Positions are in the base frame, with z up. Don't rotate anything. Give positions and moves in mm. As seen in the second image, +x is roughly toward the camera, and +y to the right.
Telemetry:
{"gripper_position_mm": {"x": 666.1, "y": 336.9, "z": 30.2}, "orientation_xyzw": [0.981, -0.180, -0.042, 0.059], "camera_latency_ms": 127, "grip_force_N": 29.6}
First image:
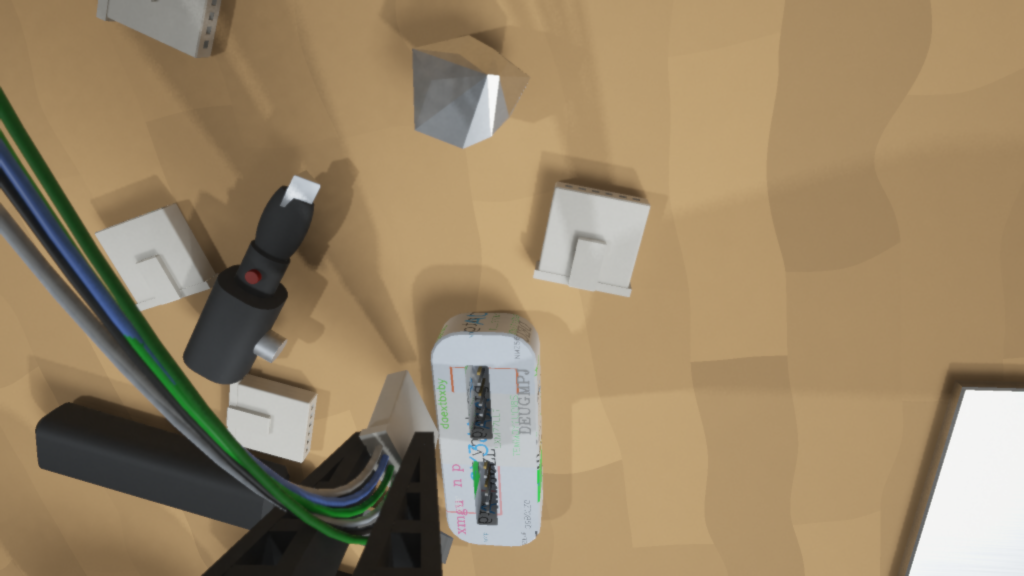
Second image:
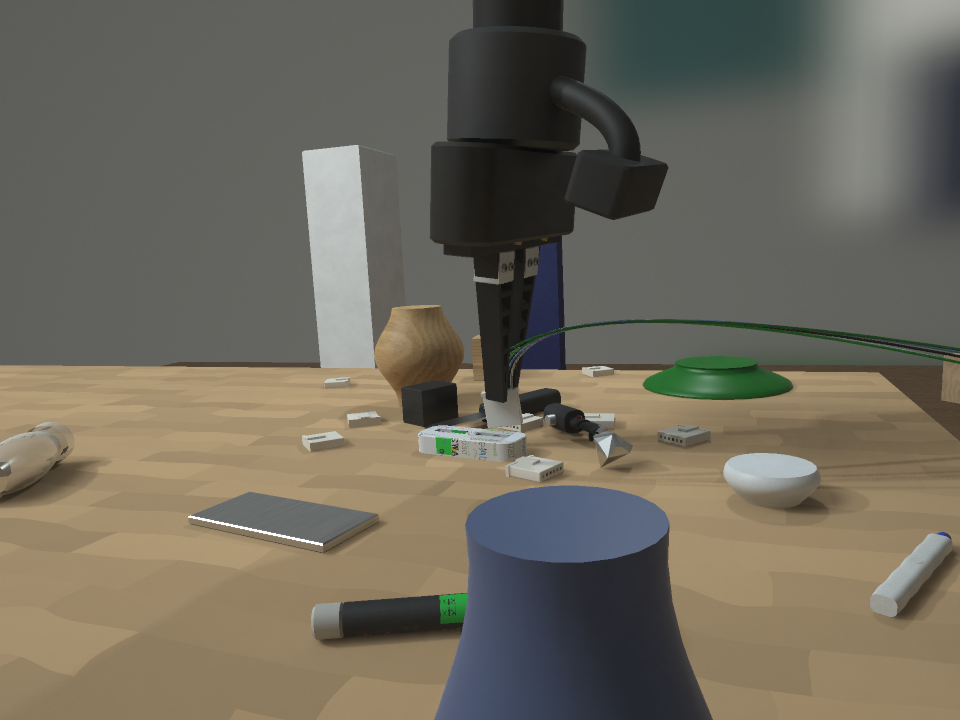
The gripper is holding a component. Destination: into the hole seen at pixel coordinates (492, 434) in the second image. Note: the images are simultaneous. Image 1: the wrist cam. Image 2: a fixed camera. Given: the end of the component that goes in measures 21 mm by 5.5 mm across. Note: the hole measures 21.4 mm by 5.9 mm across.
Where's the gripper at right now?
{"x": 666.1, "y": 336.9, "z": 30.2}
